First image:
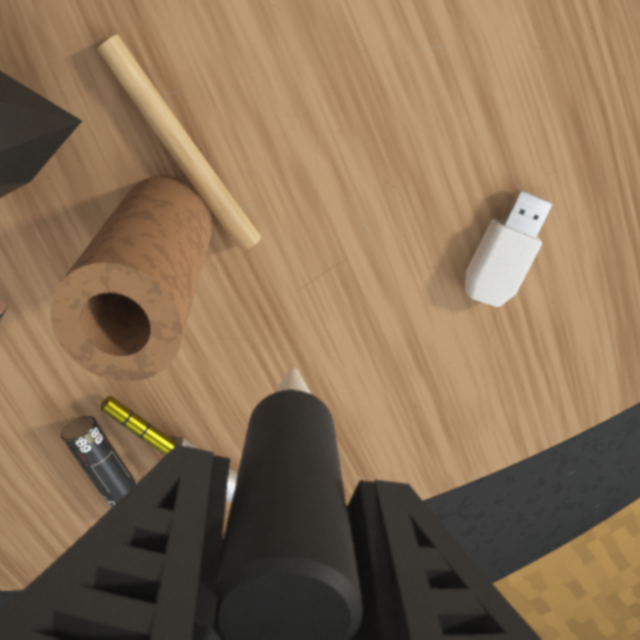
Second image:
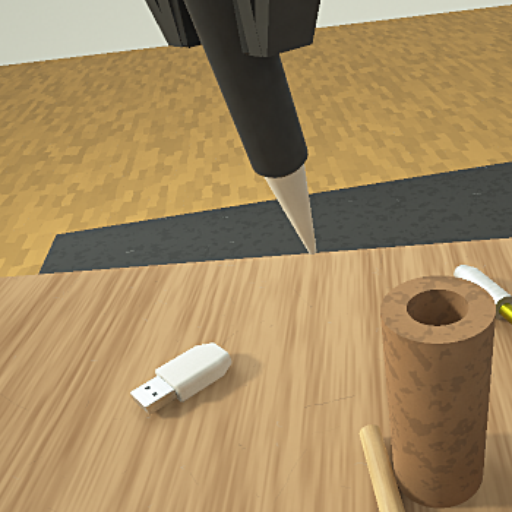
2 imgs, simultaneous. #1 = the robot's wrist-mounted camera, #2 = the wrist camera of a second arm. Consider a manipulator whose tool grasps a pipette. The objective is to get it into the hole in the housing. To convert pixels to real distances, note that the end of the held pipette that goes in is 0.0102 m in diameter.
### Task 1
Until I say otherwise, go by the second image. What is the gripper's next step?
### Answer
Swing the pipette's tail end 5° right and 16° away from the camera, pivoting on its tip. Shift the pipette 30.6 mm right and 21.1 mm toward the camera. Then slide it straight in.
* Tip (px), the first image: [292, 372]
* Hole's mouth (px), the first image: [114, 325]
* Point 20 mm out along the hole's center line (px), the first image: [89, 378]
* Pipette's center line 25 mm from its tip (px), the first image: [291, 416]
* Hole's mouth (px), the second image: [437, 306]
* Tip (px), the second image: [312, 251]
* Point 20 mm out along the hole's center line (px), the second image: [437, 234]
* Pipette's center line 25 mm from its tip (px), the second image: [286, 176]
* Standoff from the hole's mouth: 6.5 mm
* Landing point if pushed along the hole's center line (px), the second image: [316, 272]
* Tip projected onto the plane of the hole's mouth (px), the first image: [292, 355]
